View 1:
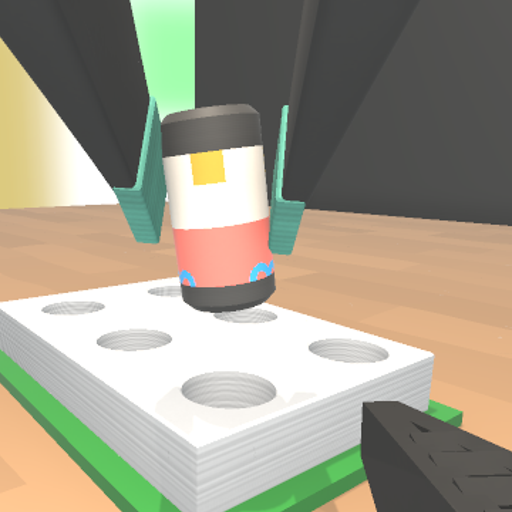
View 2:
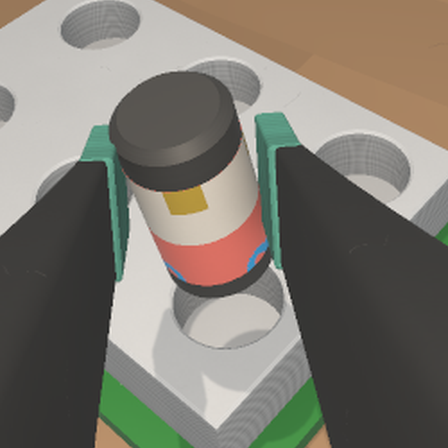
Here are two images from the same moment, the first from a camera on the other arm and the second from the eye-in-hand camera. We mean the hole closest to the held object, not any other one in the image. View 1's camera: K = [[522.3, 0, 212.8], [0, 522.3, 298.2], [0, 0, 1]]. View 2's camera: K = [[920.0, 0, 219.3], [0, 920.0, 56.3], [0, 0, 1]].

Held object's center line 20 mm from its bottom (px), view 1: [220, 217]

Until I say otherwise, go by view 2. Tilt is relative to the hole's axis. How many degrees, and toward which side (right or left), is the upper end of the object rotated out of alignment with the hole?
8° to the left

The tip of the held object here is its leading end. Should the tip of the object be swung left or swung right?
It should be swung left.
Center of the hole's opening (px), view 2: [227, 296]

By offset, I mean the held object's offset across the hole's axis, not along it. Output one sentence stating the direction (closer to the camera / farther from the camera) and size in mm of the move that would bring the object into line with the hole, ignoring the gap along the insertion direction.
Move it 8 mm farther from the camera.
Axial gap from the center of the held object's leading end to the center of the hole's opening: 26 mm
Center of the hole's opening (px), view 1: [228, 385]
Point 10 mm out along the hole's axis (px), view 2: [224, 269]
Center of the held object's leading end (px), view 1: [229, 300]
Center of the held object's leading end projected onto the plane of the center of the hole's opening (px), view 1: [228, 399]

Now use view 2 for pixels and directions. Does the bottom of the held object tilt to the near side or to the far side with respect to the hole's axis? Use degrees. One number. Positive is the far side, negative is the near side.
1
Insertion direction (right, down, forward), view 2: [0.09, 0.76, 0.64]
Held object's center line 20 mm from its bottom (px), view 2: [199, 193]
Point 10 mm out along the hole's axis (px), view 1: [229, 350]
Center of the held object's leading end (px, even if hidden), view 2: [221, 255]
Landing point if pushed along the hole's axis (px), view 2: [232, 327]
